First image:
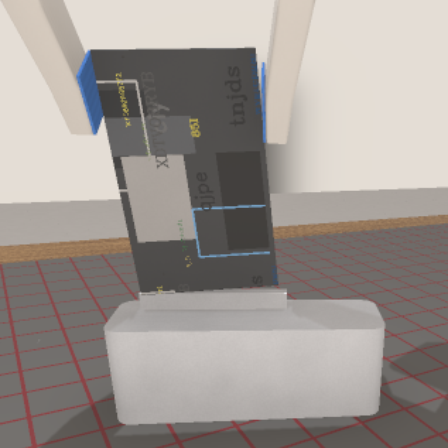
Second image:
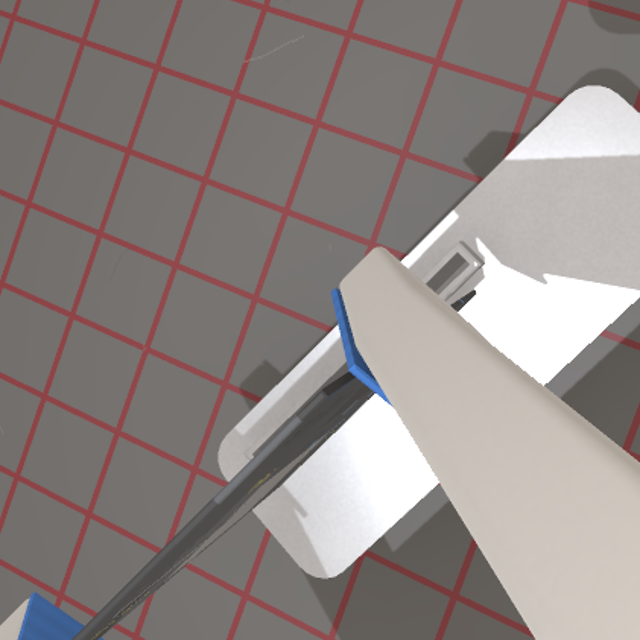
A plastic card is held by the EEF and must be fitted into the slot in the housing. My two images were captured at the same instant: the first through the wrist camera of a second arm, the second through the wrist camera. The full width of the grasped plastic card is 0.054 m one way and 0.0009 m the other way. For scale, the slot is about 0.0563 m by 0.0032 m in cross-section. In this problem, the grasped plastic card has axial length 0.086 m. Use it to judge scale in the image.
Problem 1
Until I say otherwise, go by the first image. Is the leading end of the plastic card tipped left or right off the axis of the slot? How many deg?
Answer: 4° right
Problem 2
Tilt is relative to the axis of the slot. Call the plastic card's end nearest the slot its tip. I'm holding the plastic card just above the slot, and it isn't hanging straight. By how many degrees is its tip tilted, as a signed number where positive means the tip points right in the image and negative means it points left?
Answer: 4°
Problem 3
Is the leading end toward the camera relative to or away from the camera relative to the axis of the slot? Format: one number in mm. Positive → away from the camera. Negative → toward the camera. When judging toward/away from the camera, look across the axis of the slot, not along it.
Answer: -5.9
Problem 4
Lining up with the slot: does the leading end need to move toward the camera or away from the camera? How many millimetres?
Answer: 5.9 mm away
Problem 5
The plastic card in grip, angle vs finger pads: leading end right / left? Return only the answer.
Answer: right
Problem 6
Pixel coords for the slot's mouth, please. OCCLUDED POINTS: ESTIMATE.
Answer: [215, 290]
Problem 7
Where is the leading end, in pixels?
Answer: [211, 290]
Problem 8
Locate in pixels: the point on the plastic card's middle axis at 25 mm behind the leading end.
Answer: [201, 228]
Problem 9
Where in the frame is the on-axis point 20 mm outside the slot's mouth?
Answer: [212, 243]
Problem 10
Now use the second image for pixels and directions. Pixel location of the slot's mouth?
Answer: [357, 362]
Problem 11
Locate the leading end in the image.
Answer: [373, 391]
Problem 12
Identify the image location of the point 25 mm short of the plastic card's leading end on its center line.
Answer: [332, 423]
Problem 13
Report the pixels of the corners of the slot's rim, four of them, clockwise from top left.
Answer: [251, 454], [457, 251], [470, 264], [262, 466]
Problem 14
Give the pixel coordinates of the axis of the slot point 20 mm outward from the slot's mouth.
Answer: [330, 377]
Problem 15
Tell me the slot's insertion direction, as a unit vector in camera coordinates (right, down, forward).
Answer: [0.30, 0.05, 0.95]
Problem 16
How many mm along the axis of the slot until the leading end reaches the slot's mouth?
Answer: 2.3 mm
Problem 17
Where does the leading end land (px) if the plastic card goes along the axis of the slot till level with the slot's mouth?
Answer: [376, 389]
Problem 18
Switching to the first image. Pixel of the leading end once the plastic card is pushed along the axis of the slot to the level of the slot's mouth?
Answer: [211, 295]
